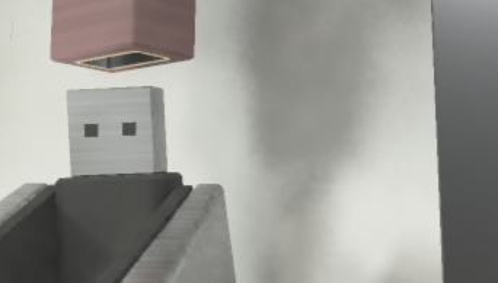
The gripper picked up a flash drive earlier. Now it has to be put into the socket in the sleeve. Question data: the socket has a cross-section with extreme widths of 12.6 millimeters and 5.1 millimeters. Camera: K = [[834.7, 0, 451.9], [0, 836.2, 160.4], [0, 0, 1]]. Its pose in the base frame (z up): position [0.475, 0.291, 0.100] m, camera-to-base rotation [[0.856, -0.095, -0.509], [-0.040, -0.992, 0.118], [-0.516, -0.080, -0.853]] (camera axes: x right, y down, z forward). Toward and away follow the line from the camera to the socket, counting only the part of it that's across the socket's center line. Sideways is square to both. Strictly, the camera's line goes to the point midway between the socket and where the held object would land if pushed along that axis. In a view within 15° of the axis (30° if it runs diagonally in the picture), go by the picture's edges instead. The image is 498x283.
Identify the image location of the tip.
(115, 88)

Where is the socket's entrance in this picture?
(122, 60)

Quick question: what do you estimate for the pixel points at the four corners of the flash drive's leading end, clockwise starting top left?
(65, 89), (151, 85), (164, 87), (81, 91)

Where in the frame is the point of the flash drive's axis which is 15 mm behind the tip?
(121, 196)

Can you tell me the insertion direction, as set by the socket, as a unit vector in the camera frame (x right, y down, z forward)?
[-0.01, -1.00, 0.10]

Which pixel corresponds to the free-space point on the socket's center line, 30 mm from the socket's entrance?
(115, 274)

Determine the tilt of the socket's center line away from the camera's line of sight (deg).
78.3 deg

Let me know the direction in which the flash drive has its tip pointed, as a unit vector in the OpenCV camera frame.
[-0.04, -1.00, -0.03]

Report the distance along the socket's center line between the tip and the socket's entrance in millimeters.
4.4 mm

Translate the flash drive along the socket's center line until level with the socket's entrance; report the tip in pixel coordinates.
(116, 57)

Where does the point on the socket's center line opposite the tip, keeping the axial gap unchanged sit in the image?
(121, 90)

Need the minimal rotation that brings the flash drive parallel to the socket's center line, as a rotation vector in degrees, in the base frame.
[-7, 0, 2]

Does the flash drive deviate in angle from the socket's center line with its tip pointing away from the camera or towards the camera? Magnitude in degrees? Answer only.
Towards, 6.0 deg

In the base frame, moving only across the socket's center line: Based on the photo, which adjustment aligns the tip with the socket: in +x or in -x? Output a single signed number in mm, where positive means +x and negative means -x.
-0.8

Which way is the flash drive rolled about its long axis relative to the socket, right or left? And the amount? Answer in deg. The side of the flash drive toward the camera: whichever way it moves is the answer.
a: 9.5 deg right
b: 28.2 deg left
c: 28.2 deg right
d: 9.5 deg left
c

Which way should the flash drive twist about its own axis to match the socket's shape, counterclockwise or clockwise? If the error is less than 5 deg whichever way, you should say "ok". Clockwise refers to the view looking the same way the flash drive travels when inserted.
Counterclockwise

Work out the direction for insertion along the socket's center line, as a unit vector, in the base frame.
[0.04, 1.00, 0.00]

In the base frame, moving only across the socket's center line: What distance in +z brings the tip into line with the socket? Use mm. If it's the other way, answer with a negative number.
-1.5

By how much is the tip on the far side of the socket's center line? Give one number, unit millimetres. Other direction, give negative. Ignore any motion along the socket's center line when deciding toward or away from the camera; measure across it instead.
-1.5
